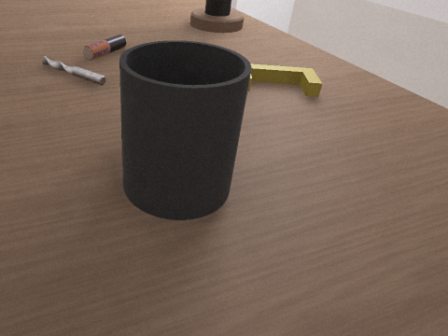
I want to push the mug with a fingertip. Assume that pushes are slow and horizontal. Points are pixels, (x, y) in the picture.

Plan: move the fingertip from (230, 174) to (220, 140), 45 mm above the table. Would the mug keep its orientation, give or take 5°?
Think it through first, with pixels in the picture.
In the picture, it goes mostly up.
The center of mass is at (174, 131). Projected to the push's height, it's at (174, 125).
The push's line passes right of the center of mass.
Pushing up, right of the center of mass, turns it counterclockwise.
Answer: No
